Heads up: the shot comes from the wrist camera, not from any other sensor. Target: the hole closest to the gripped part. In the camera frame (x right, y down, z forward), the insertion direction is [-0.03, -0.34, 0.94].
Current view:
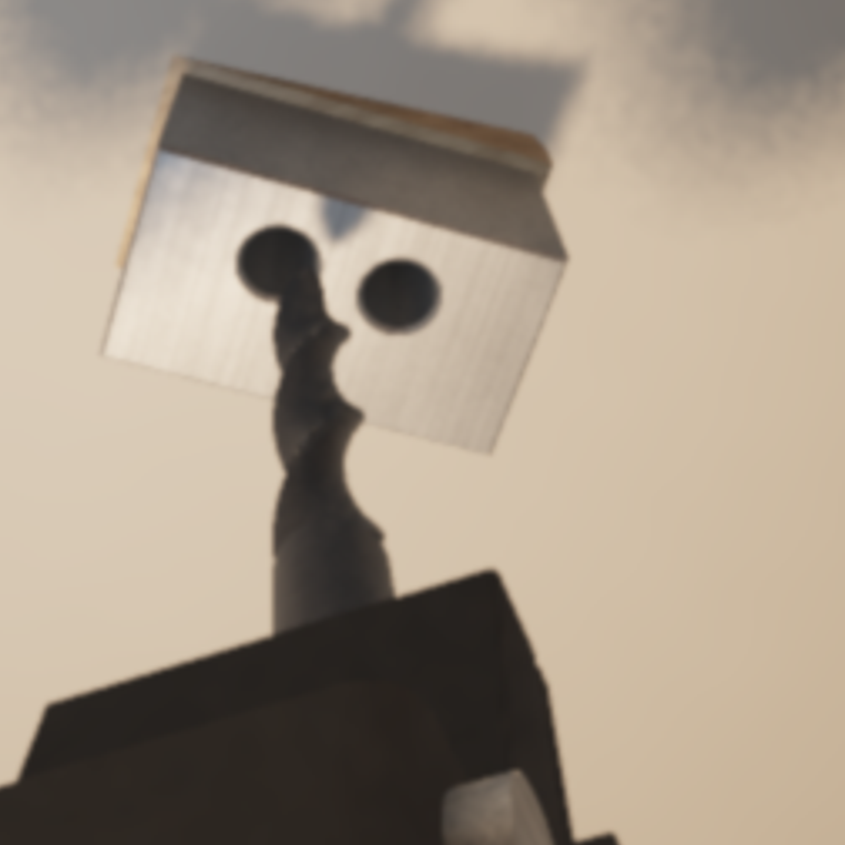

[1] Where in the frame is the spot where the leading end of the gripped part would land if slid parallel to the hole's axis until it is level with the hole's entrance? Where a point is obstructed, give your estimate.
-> [311, 250]
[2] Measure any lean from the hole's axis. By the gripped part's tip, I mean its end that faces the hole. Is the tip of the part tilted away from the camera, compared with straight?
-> Yes
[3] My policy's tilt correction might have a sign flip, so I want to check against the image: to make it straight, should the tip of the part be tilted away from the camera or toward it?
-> The tip should be tilted toward the camera.
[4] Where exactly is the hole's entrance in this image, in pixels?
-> [278, 264]
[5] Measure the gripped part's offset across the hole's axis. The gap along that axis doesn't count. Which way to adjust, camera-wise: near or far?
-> Far.
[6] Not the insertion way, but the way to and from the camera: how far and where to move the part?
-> 2.1 mm farther from the camera
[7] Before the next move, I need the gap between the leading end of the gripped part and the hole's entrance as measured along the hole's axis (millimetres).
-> 13.5
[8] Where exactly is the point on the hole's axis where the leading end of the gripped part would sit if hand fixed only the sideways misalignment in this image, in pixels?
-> [273, 317]
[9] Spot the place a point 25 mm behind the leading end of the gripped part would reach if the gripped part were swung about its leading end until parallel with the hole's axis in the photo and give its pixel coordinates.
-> [304, 428]
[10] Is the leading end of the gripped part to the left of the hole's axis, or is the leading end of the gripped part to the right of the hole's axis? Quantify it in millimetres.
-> 3.7 mm right
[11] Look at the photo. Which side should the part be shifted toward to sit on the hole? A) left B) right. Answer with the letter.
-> A
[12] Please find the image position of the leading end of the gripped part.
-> [309, 302]
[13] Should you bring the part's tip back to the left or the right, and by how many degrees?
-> The right, 2°
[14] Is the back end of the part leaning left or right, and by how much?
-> Right, 2°
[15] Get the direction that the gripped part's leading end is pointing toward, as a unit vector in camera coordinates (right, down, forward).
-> [-0.07, -0.21, 0.98]
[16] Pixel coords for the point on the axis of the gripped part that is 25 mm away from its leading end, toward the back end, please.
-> [316, 394]
